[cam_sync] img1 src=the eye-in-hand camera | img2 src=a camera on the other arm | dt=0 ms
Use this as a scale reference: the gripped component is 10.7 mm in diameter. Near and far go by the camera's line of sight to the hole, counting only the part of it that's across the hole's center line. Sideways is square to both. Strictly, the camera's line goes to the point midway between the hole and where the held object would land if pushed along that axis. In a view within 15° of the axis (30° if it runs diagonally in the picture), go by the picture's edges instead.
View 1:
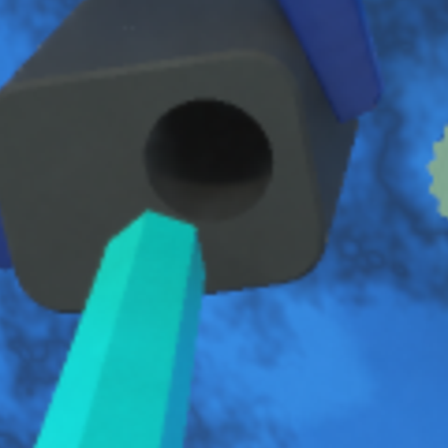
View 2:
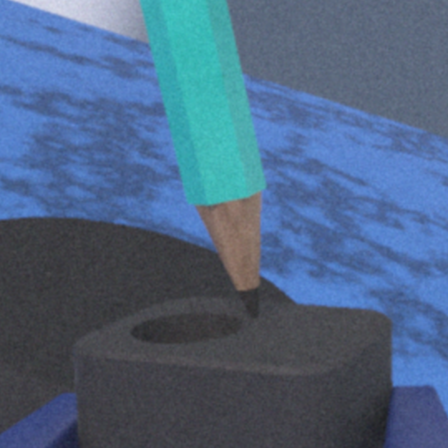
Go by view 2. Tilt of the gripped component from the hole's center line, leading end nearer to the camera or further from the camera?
further
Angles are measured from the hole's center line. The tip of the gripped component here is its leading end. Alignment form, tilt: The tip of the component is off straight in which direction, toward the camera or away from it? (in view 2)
The tip is off straight by 2° away from the camera.
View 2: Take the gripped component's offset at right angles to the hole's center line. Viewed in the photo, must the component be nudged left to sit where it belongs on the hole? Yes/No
Yes
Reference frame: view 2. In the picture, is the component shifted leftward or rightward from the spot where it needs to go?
It's shifted rightward.
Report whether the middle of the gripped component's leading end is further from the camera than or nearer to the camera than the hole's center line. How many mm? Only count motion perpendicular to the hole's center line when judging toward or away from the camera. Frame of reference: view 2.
further, 2.8 mm
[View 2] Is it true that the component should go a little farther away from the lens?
No
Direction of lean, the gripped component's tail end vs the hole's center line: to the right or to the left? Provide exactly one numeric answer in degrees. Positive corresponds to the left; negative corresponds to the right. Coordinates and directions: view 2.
10
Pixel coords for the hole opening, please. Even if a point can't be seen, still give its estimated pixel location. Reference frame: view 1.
[208, 160]
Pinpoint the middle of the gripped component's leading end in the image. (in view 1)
[165, 225]
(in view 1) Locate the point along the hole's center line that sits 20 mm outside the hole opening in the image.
[180, 219]
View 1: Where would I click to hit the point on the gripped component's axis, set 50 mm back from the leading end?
[138, 339]
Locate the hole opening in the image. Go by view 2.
[188, 327]
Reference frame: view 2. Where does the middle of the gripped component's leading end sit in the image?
[254, 316]
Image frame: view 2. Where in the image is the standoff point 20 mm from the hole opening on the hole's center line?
[181, 180]
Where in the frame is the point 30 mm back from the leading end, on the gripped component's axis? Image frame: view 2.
[207, 105]
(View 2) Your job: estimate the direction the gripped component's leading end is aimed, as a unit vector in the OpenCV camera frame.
[0.17, 0.96, 0.22]
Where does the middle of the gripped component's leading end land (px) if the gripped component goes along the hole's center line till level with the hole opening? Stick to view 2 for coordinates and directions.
[254, 317]
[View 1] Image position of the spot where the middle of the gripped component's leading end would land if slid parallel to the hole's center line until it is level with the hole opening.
[165, 224]
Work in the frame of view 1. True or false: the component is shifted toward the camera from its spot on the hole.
False
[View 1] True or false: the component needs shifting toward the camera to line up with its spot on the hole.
True
